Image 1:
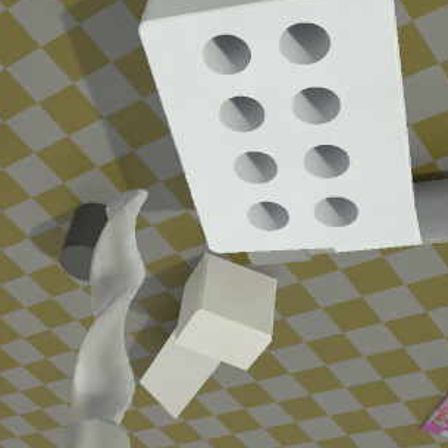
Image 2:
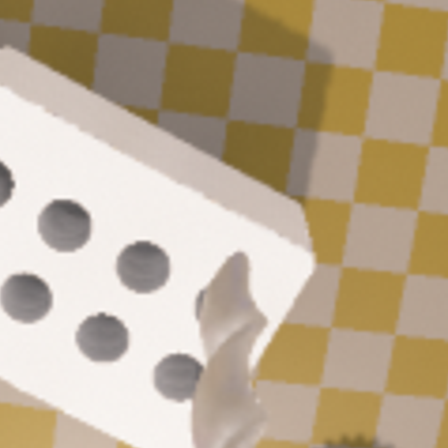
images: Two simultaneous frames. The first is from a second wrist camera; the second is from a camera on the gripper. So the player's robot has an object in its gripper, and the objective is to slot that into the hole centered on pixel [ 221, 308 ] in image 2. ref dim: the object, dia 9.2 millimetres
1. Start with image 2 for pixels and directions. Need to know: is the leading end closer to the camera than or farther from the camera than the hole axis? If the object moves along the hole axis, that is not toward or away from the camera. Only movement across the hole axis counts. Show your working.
Image 2: leading end at (236, 279), hole at (221, 308)
Image 1: leading end at (126, 201), hole at (226, 55)
Let g be the gap along the axis, d the offset away from image 2's camera, and s the offset to the right in image 2
s ≈ 2.4 mm
In image 2 it looks -4.1 mm out along the axis: 0.35 g + 0.94 d - 0.02 s = -4.1
In image 1 it looks 29.1 mm out along the axis: 0.56 g - 0.64 d - 0.52 s = 29.1
Solving: g = 34.6 mm, d = -17.2 mm
=> Closer
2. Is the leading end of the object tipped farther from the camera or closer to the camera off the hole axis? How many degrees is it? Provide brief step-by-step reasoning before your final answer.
If it were straight, the object would be seen about 19° from end-on
It's seen about 27° from end-on
Its rear end leans 27 - 19 = 8° farther from the camera, so its leading end points closer to the camera
=> Closer, 8°
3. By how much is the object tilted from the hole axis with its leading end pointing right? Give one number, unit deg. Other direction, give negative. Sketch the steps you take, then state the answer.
Leading end at (236, 279)
30 mm back along its center line: (231, 392)
If it were straight, that would be at (238, 363)
The difference has a component of 7.3 px left
At about 8.55 px/mm, that's 7.3 / 8.55 = 0.9 mm
Its rear end leans asin(0.9 / 30) = 2° that way, so its leading end points right
=> 2
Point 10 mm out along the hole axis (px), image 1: (221, 84)
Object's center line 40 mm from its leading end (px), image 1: (103, 379)
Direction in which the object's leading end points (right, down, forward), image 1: [0.13, -0.61, 0.78]
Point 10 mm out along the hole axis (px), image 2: (220, 329)
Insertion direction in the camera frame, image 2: [-0.01, -0.14, 0.99]
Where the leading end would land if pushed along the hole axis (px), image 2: (233, 212)
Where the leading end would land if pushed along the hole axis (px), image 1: (158, 90)
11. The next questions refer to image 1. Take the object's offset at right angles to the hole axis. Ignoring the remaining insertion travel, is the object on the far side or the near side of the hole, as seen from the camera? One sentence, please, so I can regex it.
It is on the far side.
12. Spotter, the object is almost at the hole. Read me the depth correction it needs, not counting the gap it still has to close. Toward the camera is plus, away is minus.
+12.6 mm
